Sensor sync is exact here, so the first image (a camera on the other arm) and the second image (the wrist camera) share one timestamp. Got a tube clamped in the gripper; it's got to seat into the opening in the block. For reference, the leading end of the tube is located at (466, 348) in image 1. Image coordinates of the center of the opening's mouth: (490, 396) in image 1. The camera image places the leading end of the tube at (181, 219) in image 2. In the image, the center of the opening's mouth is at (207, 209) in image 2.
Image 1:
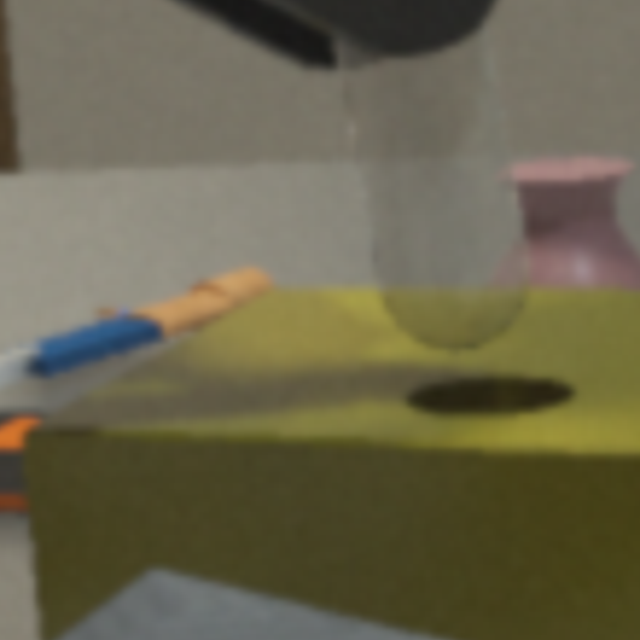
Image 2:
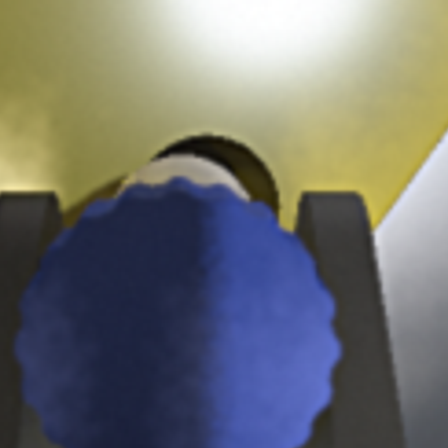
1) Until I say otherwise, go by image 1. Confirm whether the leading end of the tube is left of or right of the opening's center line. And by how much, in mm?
1.8 mm left

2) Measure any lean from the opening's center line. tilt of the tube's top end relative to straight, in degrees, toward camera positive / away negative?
-6.8°

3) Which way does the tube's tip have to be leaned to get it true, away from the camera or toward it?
Away

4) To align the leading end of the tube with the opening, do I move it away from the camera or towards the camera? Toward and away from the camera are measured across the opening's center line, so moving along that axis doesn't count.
towards

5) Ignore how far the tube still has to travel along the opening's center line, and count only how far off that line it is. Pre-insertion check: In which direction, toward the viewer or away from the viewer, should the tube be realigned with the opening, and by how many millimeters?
Toward the viewer, 2.7 mm

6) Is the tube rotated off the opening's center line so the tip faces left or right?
right

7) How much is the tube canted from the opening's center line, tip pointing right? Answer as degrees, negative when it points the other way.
6.4
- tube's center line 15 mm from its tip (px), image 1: (436, 179)
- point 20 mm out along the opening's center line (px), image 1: (475, 168)
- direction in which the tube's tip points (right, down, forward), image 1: [0.18, 0.98, 0.01]
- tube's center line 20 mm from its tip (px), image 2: (180, 256)
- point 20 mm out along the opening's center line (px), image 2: (249, 225)
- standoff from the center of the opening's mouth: 3.8 mm
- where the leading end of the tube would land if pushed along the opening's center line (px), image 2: (176, 216)
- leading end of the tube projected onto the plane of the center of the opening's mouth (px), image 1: (469, 389)

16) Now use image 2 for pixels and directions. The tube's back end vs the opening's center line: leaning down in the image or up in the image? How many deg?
3.7° down
